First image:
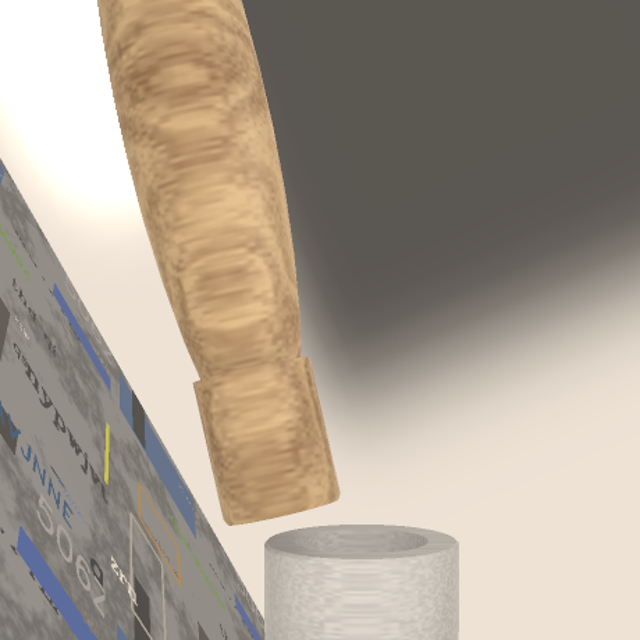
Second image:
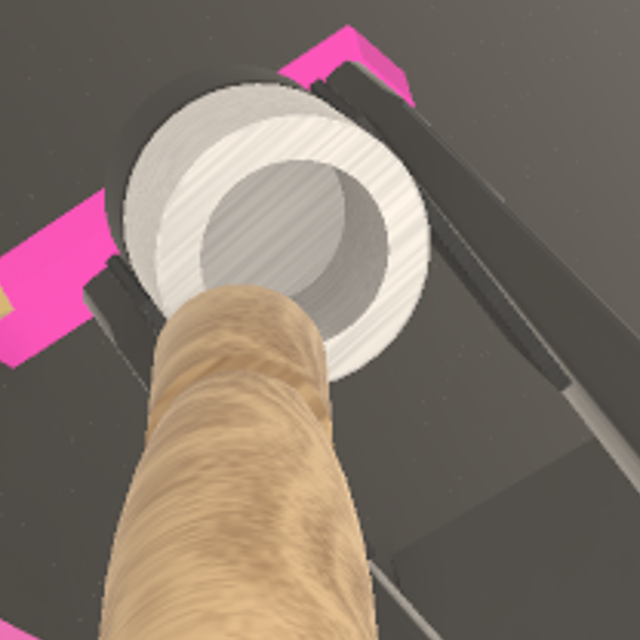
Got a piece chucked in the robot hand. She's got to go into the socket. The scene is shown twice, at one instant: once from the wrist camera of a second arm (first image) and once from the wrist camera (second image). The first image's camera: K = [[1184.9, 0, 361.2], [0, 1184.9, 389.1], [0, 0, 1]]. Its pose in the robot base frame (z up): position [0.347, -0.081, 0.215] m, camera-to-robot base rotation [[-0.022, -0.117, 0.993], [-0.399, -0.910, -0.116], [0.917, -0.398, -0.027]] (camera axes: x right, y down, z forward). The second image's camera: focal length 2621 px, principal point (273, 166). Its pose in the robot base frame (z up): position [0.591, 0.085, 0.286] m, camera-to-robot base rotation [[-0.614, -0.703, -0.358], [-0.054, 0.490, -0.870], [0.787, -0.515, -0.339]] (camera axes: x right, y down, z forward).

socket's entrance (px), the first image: (361, 540)
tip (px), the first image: (283, 511)
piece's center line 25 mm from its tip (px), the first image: (240, 322)
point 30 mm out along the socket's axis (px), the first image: (361, 311)
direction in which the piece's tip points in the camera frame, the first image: [0.22, 0.98, -0.02]
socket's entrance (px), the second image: (295, 254)
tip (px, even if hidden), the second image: (240, 362)
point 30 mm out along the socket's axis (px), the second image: (384, 342)
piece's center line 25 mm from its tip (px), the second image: (239, 474)
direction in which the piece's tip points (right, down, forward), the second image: [-0.01, -0.29, 0.96]
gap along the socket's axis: 4.2 mm
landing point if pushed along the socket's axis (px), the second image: (230, 350)
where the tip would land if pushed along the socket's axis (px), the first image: (283, 544)

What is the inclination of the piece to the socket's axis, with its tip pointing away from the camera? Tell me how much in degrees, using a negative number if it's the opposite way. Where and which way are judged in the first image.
-5

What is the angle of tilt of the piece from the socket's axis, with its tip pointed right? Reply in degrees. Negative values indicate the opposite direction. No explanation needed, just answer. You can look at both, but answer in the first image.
13

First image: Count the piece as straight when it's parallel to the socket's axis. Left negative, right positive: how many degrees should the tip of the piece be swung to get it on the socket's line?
-13°

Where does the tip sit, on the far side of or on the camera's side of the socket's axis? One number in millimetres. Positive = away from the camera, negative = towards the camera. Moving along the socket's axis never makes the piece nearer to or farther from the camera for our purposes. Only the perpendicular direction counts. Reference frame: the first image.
-2.5

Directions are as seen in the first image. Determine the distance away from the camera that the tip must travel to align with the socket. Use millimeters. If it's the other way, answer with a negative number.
2.5

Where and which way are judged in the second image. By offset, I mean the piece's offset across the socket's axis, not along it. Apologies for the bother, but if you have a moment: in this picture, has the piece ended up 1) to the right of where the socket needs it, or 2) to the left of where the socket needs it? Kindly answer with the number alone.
2

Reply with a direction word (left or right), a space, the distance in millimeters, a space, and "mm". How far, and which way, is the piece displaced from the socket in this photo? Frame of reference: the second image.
left 6.1 mm
